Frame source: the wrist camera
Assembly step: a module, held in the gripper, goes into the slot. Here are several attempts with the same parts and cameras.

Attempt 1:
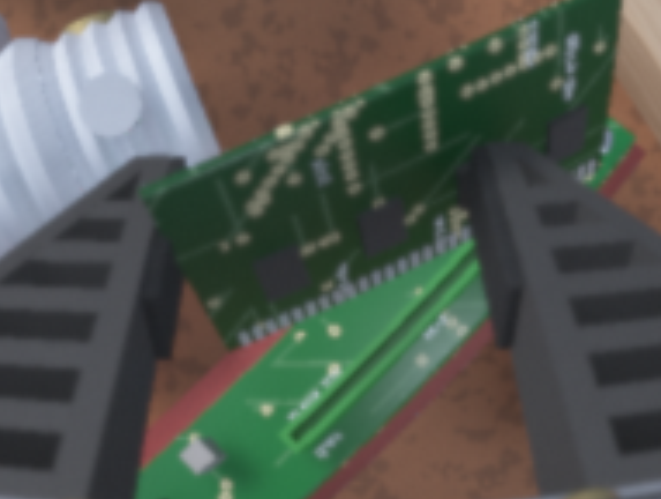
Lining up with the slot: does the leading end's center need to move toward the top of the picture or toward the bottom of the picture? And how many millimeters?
down, 4.4 mm
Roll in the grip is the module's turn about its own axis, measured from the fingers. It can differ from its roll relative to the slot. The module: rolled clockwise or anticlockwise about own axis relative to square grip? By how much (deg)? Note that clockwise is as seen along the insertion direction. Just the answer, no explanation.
anticlockwise, 23 degrees
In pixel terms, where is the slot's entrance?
(428, 302)

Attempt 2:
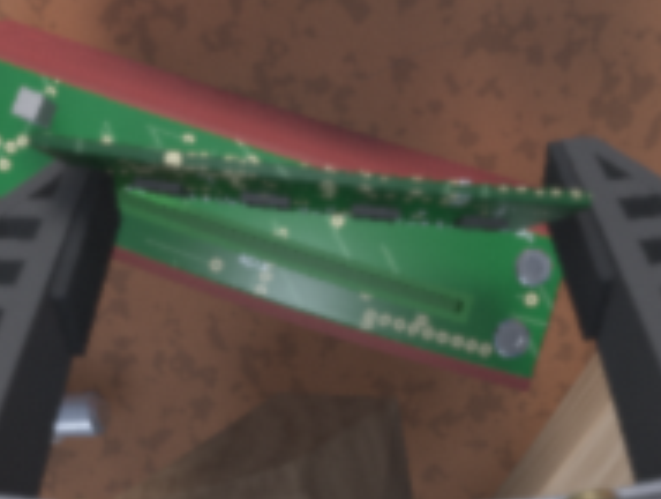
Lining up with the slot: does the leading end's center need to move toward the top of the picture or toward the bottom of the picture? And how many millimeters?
down, 5.6 mm
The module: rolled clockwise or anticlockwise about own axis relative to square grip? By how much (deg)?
clockwise, 8 degrees
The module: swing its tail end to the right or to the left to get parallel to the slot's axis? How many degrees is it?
0 degrees
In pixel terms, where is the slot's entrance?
(267, 247)

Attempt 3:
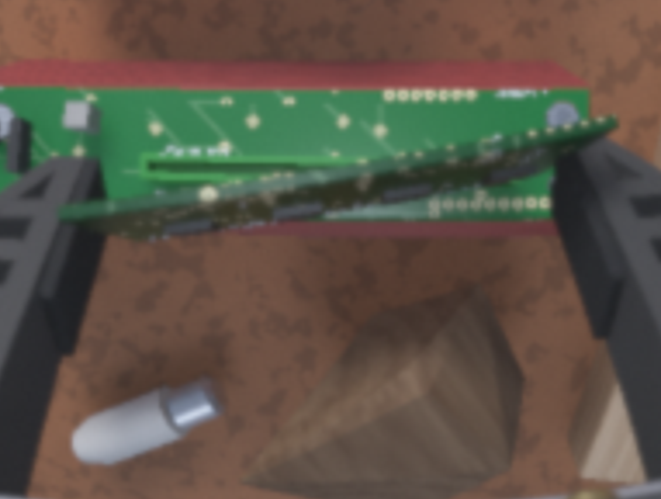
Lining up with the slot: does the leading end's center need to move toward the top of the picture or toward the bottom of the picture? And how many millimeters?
up, 6.9 mm
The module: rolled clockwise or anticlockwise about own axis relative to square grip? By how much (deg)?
anticlockwise, 7 degrees
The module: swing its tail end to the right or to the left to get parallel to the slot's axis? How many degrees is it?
left, 3 degrees
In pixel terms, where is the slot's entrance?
(327, 170)

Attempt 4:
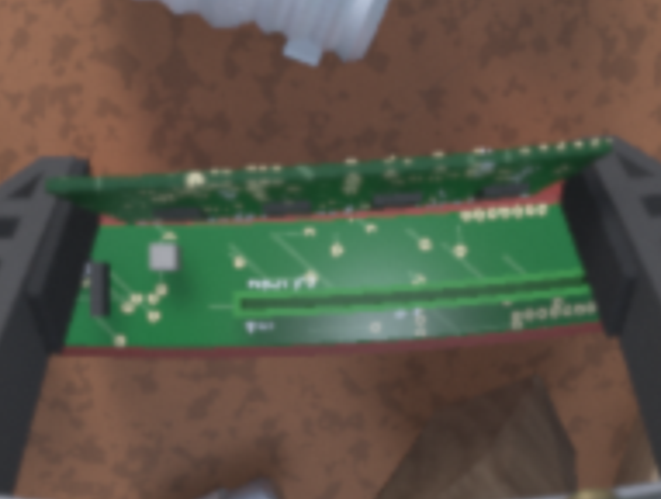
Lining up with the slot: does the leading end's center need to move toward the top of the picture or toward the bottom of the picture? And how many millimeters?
down, 13.2 mm
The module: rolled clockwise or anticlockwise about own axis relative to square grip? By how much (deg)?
anticlockwise, 2 degrees
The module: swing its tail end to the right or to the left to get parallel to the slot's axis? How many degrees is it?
0 degrees
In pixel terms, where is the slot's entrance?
(419, 295)
